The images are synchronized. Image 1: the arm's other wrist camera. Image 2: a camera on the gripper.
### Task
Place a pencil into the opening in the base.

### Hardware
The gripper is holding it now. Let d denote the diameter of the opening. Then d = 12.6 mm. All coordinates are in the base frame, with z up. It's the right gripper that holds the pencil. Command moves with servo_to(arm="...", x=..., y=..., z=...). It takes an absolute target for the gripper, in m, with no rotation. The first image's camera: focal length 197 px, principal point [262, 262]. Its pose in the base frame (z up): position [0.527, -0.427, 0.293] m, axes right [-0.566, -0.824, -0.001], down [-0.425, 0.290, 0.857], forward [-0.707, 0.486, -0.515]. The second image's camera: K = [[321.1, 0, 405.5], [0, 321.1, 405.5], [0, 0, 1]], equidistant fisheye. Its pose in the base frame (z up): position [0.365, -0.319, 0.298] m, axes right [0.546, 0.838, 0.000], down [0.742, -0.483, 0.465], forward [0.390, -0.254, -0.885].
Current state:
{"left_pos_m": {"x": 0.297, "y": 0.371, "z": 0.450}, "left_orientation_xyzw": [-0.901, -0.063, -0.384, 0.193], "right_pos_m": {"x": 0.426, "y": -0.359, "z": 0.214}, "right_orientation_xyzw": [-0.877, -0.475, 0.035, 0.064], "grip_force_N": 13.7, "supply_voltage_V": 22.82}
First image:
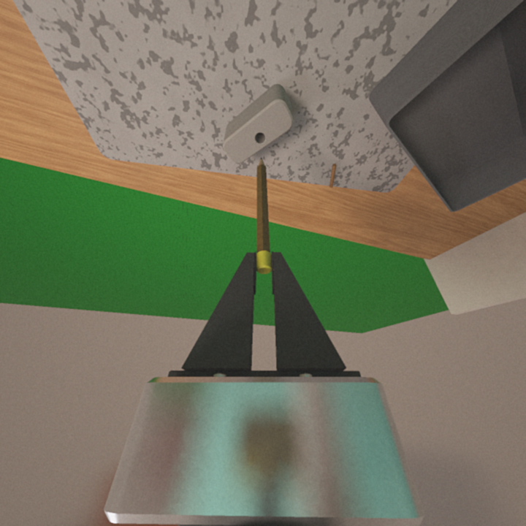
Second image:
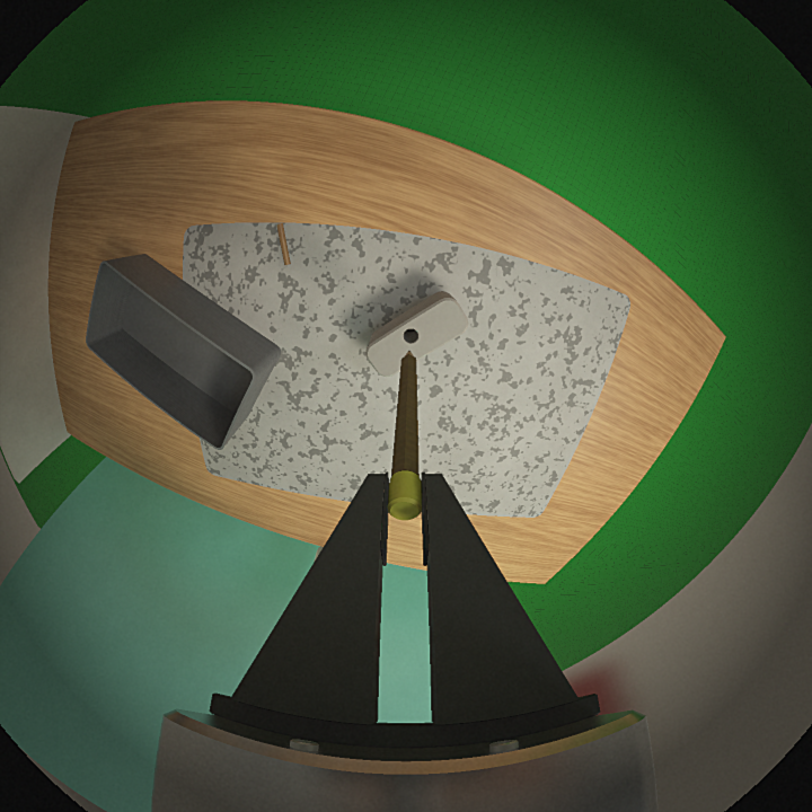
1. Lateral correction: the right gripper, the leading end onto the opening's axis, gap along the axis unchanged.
servo_to(arm="right", x=0.427, y=-0.358, z=0.214)
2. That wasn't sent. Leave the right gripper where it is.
servo_to(arm="right", x=0.426, y=-0.359, z=0.214)
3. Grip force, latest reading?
13.7 N
